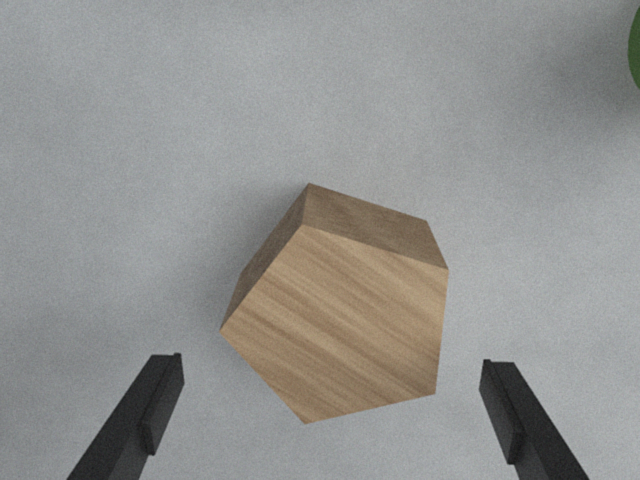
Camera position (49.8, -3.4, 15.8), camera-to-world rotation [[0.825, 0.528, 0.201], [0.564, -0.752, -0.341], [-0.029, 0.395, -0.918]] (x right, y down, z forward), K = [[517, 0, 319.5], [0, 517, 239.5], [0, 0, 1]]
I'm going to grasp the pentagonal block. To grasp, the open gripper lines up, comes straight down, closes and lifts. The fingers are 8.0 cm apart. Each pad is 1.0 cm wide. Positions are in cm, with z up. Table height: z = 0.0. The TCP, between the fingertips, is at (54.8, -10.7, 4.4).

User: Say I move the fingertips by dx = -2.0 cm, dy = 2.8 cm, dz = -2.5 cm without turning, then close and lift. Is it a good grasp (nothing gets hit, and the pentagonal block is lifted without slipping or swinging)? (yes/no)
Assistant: no

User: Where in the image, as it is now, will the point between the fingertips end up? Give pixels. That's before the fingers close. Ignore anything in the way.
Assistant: (328, 217)

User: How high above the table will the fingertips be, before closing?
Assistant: 1.9 cm

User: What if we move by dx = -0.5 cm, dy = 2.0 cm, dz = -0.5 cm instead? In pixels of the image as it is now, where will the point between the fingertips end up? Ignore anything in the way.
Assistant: (359, 297)
